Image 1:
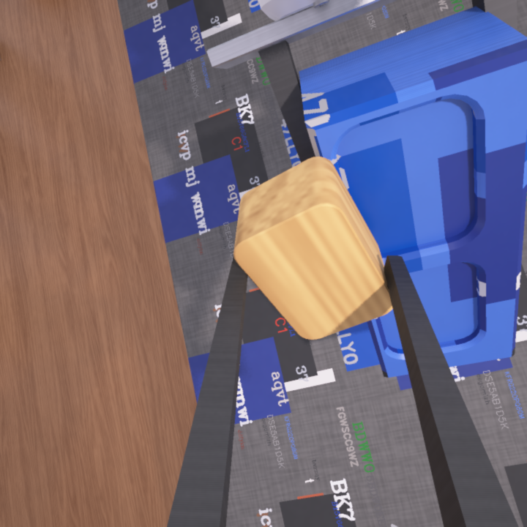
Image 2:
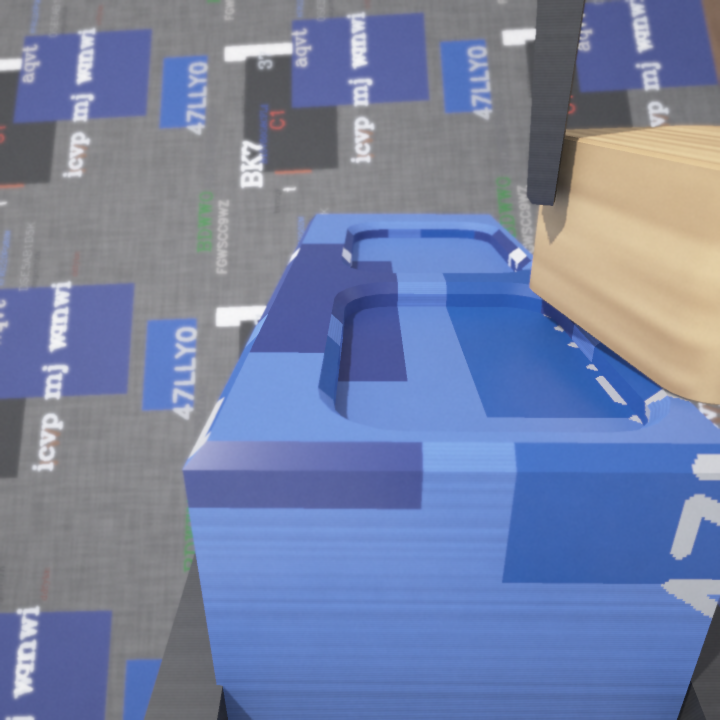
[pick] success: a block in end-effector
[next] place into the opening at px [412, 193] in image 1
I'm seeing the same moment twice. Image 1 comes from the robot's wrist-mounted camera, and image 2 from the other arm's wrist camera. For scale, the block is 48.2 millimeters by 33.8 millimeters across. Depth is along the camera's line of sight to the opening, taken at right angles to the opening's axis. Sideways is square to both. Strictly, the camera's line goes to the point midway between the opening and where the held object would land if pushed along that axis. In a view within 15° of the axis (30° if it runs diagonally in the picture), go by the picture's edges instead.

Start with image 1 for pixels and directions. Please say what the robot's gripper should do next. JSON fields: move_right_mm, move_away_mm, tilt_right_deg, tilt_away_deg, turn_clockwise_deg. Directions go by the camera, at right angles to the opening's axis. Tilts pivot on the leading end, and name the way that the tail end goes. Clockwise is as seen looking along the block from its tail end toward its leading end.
{"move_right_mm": 34.6, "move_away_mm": -2.1, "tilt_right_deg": -1, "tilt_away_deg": 3, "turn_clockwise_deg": 12}

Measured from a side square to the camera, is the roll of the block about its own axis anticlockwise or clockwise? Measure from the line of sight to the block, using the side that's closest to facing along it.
anticlockwise

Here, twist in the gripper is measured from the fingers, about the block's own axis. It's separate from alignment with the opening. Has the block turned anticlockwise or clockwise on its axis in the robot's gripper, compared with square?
anticlockwise
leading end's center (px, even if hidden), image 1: [312, 228]
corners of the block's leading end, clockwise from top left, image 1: [235, 199], [324, 151], [382, 254], [302, 287]
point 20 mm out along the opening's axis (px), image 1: [428, 232]
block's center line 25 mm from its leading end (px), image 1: [317, 276]
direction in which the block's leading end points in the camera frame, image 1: [0.02, -0.65, 0.76]
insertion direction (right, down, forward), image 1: [0.02, -0.69, 0.73]
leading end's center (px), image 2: [680, 323]
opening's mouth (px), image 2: [467, 334]
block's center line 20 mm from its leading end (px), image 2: [713, 196]
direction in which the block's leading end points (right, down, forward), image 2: [0.01, 0.89, 0.46]
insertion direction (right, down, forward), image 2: [0.00, 0.91, 0.42]
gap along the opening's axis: 1.4 mm
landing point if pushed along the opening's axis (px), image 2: [678, 331]
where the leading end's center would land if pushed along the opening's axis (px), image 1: [311, 225]

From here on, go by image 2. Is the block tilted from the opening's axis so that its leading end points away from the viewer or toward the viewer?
away

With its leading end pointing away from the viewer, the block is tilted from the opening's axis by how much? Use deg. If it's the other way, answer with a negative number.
+3

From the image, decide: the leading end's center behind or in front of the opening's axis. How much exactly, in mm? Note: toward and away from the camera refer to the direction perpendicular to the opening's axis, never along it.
behind, 14.2 mm

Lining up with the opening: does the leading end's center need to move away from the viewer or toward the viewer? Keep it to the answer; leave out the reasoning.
toward

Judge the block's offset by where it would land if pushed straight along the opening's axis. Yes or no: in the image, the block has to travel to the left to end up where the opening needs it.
Yes

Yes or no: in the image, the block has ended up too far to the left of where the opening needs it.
No
